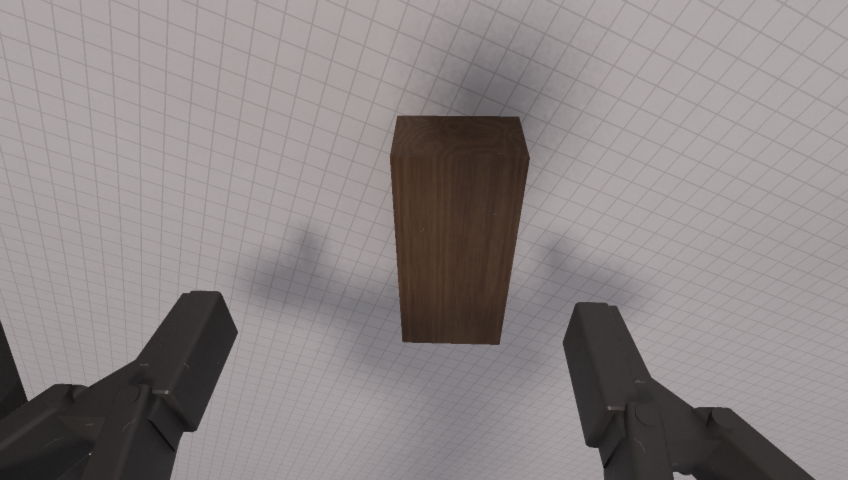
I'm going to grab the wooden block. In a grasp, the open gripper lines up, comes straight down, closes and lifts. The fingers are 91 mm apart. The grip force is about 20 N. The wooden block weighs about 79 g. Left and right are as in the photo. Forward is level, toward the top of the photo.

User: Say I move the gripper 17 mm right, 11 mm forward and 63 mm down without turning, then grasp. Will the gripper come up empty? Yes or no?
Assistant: No

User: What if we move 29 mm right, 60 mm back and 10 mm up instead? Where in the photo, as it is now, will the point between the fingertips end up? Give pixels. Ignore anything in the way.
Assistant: (486, 458)

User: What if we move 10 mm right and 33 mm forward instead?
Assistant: (437, 224)

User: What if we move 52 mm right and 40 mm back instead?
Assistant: (563, 401)

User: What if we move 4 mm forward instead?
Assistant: (397, 308)
